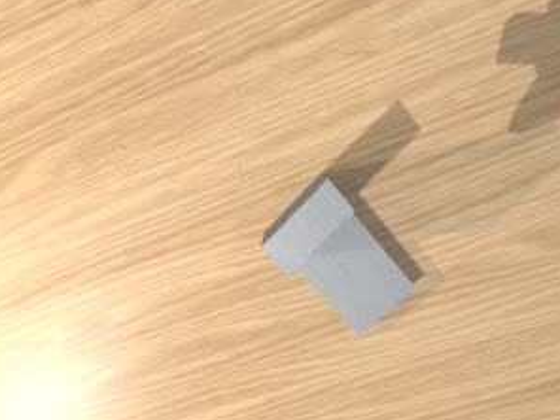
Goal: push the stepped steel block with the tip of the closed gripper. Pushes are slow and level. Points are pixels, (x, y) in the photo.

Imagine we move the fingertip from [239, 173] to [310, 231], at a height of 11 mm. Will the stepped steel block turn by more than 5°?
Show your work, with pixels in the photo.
In the photo, it goes mostly right.
The center of mass is at [324, 243].
The push's line passes through the center of mass.
Pushing right, through the center of mass, slides it with almost no turn.
Answer: No
